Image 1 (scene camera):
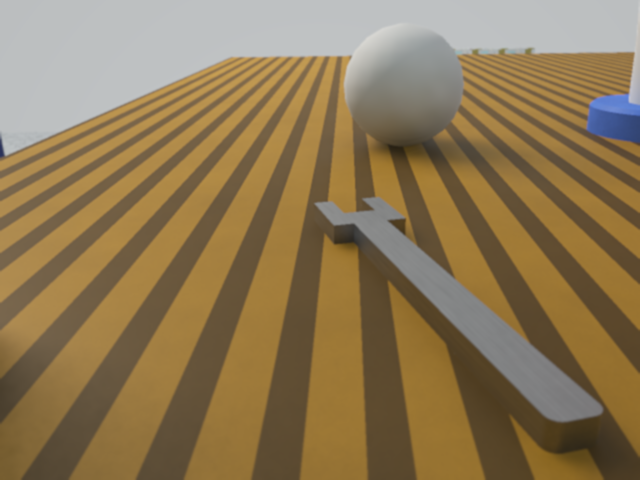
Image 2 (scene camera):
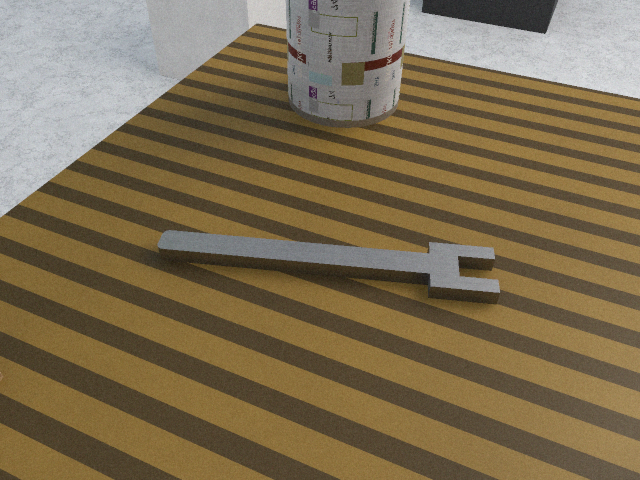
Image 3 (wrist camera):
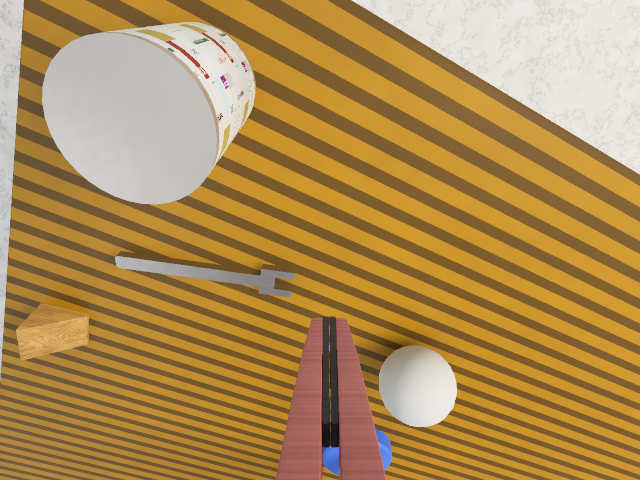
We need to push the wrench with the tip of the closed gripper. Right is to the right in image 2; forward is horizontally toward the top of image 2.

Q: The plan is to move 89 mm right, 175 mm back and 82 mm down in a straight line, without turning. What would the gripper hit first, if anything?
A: Nothing
